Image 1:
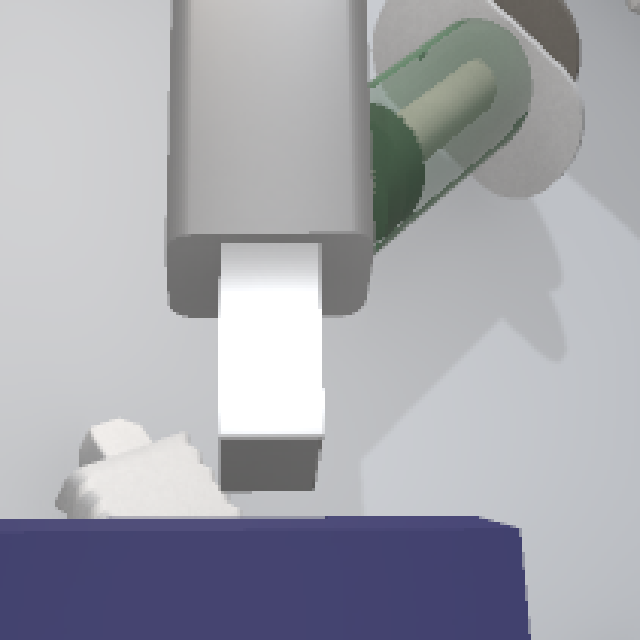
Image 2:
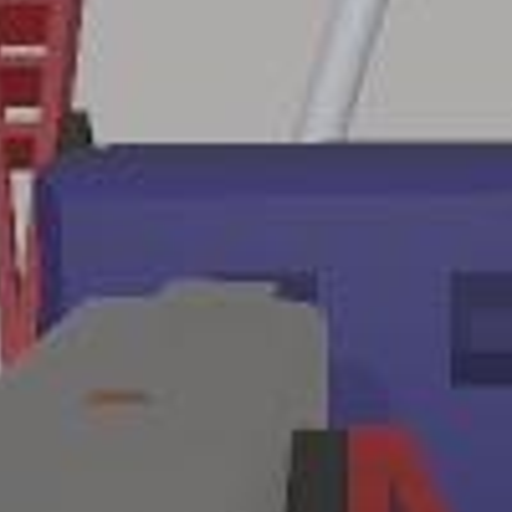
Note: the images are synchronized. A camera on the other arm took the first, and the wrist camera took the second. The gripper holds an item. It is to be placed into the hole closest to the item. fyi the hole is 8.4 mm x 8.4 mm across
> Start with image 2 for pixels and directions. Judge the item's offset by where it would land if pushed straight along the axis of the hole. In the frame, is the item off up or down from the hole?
up
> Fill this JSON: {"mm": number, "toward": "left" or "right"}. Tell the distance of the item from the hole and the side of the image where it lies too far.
{"mm": 2.1, "toward": "left"}
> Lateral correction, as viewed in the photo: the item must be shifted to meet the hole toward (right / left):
Right
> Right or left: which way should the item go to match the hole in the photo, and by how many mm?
Right, 2.1 mm
